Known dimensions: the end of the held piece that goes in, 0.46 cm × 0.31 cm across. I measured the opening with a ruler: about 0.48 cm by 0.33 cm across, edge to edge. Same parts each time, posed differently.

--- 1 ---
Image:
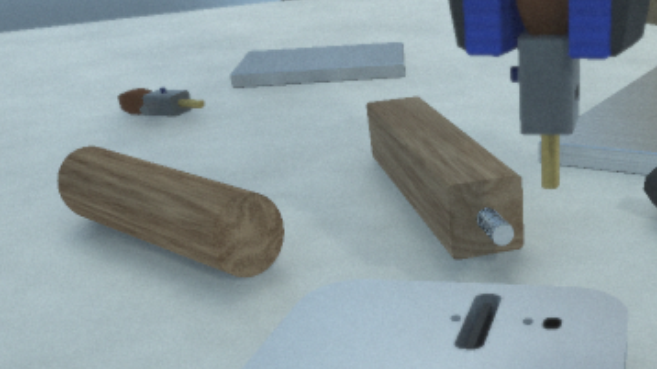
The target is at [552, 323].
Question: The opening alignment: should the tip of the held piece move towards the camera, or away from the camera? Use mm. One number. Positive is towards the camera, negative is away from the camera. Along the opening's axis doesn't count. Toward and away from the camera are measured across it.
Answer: -0.1
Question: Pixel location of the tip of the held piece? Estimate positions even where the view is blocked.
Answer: [550, 185]

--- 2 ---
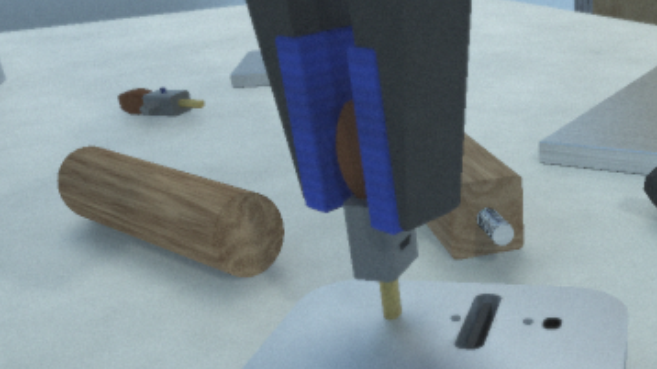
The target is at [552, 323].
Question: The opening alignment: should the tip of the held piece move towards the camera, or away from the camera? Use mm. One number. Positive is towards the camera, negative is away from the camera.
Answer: +7.6
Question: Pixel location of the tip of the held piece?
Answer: [392, 314]

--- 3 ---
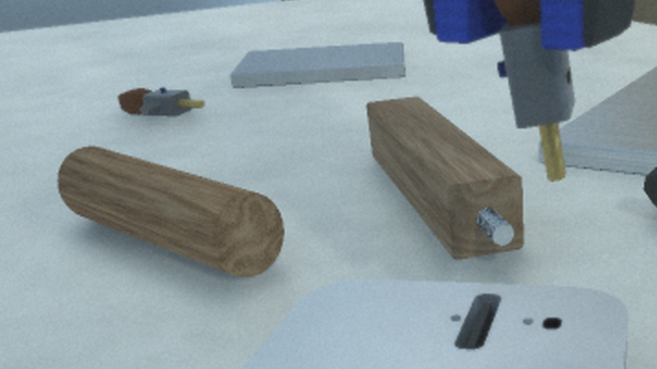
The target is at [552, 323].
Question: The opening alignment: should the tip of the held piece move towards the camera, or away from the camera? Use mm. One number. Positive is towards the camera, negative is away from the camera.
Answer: -3.3
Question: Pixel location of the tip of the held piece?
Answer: [556, 176]

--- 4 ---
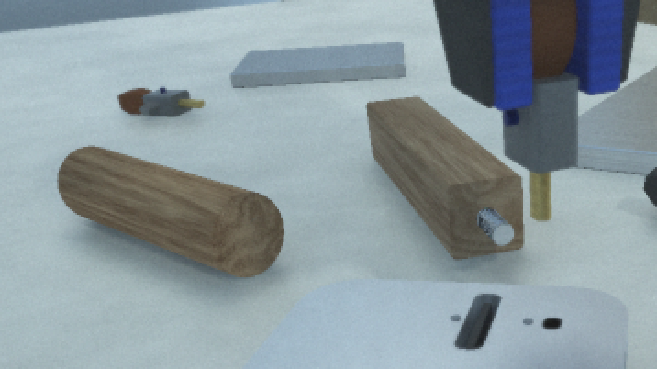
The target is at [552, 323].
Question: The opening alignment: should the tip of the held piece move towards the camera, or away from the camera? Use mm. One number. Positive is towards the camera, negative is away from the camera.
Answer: +2.8
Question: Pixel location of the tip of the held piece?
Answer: [540, 217]

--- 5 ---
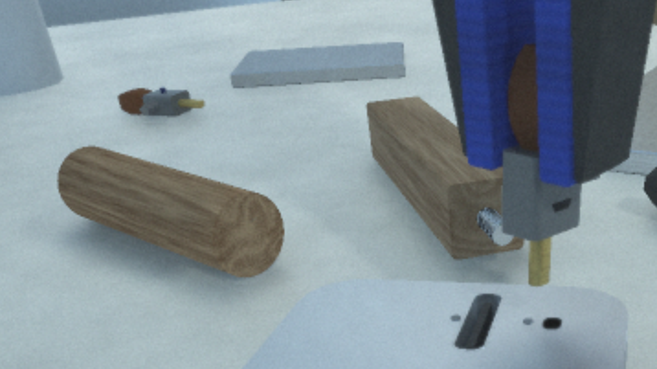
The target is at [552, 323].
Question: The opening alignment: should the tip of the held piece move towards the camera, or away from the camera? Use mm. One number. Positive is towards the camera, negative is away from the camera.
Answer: +0.3
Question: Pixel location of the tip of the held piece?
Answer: [538, 282]

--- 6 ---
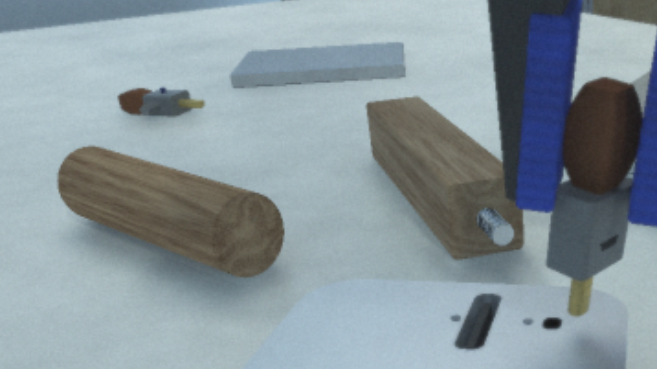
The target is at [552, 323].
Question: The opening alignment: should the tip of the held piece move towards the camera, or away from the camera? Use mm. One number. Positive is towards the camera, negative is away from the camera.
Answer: -2.9
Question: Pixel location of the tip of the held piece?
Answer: [577, 310]

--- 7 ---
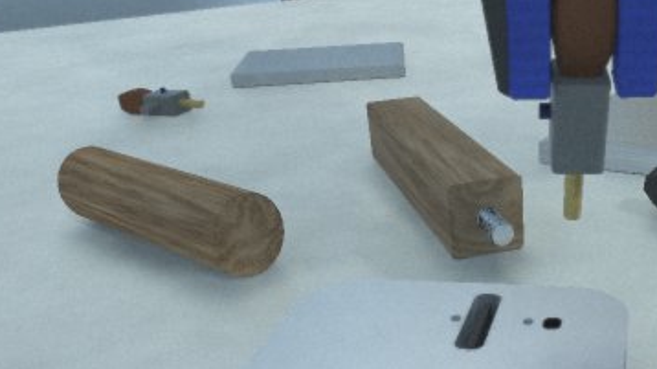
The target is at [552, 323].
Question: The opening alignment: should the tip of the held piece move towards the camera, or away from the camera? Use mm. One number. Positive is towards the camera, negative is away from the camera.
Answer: -0.4
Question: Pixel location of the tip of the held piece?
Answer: [571, 214]

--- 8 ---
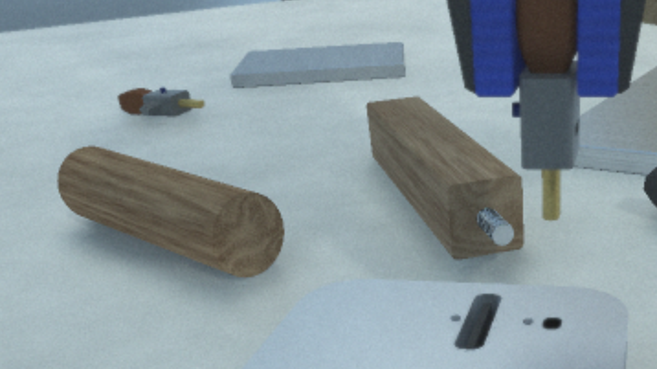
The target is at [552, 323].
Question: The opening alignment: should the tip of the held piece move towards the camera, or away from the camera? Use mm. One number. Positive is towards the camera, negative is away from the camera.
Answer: 0.0
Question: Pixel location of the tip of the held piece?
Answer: [551, 216]
